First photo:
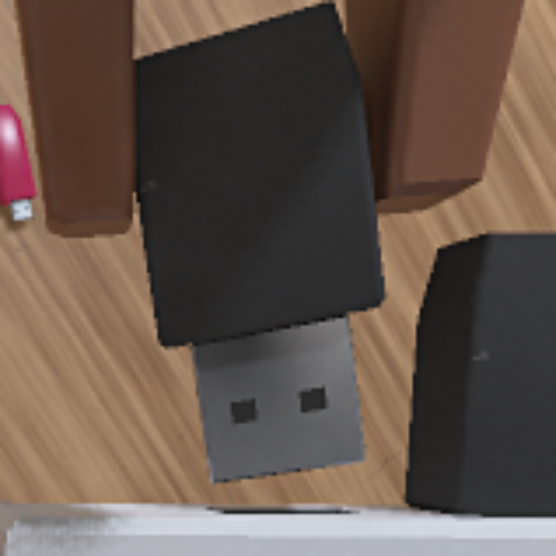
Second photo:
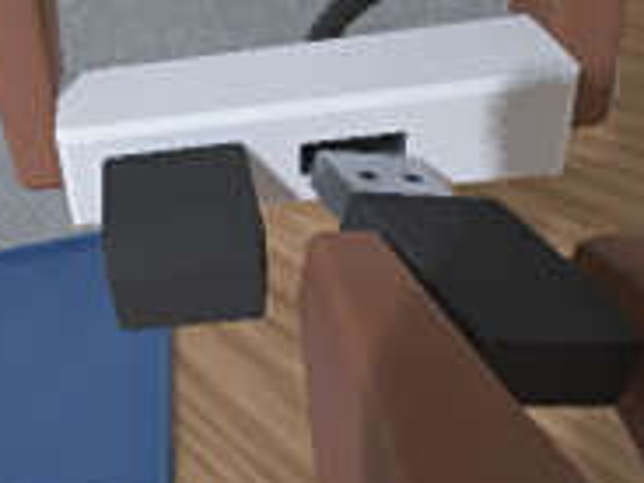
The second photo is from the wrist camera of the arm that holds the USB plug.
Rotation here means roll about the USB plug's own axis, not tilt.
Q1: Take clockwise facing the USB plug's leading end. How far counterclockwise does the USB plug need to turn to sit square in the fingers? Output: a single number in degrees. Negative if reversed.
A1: -7
